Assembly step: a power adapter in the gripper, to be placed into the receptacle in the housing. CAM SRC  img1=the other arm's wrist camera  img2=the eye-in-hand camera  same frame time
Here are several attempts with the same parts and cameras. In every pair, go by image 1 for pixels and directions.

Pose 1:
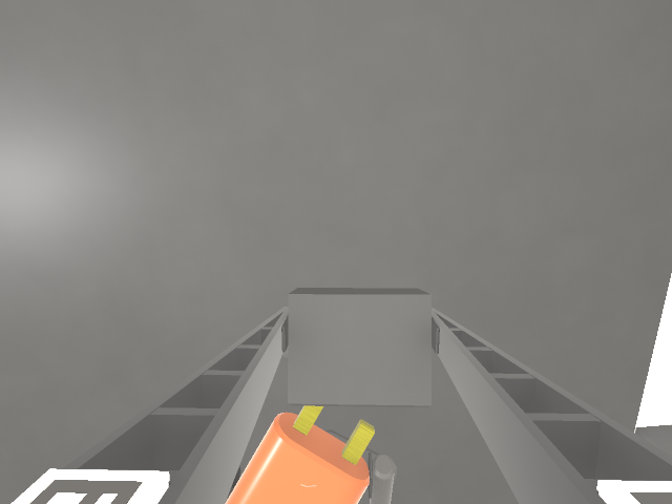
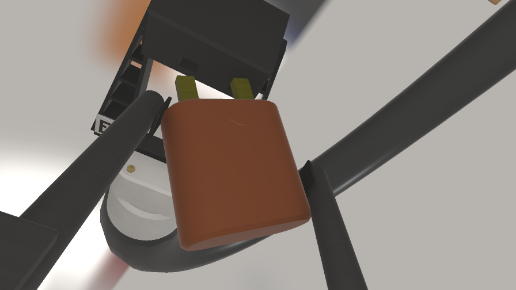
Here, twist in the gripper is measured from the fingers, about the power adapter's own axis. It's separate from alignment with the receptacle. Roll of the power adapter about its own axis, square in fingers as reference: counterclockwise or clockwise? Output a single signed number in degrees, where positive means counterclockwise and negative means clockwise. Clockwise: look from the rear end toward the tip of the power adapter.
-0.1
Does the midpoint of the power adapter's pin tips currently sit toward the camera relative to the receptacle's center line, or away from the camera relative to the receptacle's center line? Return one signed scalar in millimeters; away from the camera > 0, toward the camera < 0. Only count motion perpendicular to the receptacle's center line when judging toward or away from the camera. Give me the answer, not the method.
6.3
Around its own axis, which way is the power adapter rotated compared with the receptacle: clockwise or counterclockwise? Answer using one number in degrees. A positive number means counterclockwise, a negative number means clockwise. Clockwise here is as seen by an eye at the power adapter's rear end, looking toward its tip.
0.0
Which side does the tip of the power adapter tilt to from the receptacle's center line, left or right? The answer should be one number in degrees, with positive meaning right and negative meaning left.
30.2
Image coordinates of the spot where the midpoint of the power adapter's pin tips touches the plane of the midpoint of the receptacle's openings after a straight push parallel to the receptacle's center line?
(343, 392)
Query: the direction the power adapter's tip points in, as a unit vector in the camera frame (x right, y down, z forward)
[0.50, -0.86, -0.01]

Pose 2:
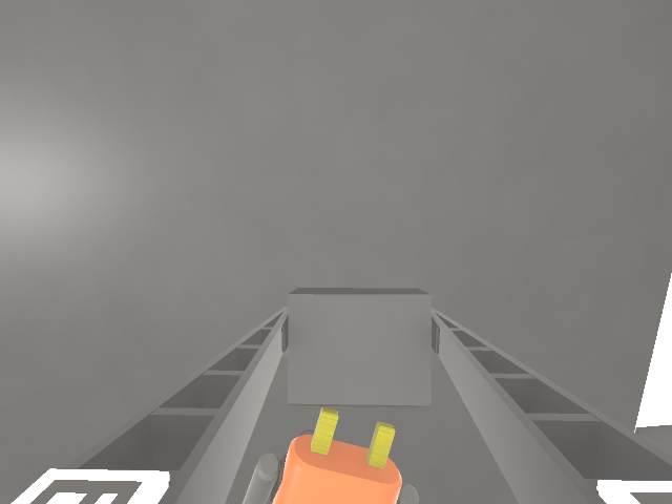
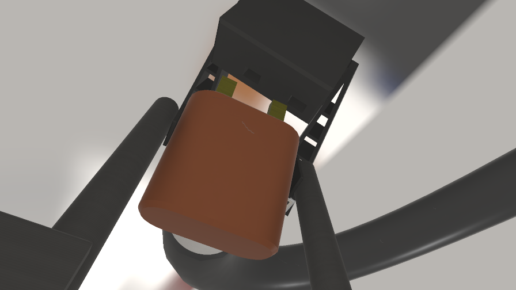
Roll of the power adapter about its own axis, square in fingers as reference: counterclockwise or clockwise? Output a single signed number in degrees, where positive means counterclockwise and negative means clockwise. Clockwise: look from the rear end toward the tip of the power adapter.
1.3
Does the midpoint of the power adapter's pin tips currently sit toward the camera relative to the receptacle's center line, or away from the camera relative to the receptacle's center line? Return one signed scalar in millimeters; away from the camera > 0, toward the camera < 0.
-0.5
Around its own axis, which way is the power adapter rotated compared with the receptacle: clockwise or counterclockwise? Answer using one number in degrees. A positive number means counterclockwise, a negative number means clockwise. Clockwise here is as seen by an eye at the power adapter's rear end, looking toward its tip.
-6.9
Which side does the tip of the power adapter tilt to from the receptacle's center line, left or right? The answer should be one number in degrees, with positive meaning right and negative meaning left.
16.5
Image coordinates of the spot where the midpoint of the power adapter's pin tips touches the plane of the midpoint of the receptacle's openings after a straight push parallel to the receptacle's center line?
(358, 399)
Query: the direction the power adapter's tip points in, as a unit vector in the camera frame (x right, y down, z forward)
[0.28, -0.96, 0.00]

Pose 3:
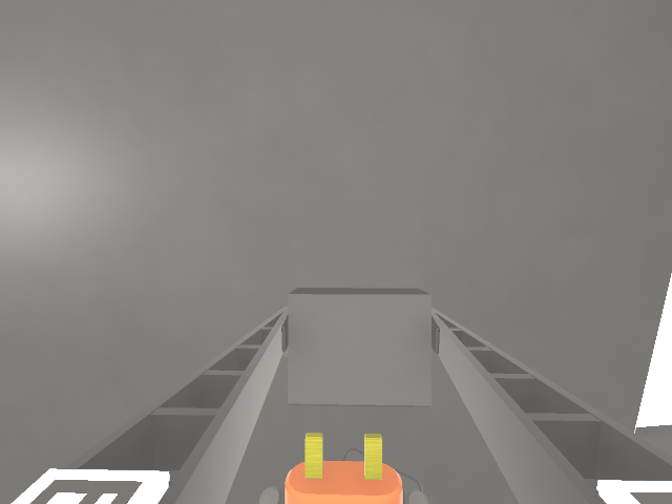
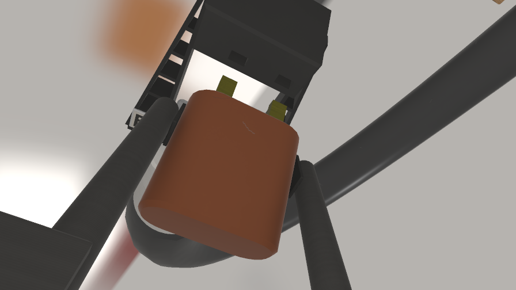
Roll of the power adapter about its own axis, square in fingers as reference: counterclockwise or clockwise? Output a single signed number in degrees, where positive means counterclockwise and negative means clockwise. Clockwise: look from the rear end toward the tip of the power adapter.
0.0
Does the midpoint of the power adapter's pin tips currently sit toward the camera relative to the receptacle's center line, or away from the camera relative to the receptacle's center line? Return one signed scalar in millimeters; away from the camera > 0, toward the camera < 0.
0.0
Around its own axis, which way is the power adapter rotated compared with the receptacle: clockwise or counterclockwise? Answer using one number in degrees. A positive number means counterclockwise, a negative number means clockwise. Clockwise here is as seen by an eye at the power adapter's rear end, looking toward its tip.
0.0
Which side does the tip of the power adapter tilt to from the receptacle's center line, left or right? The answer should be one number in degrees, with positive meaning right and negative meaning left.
0.0
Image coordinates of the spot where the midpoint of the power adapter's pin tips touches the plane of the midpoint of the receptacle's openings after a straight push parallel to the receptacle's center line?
(343, 398)
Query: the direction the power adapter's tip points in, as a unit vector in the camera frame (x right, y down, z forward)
[0.00, -1.00, 0.01]
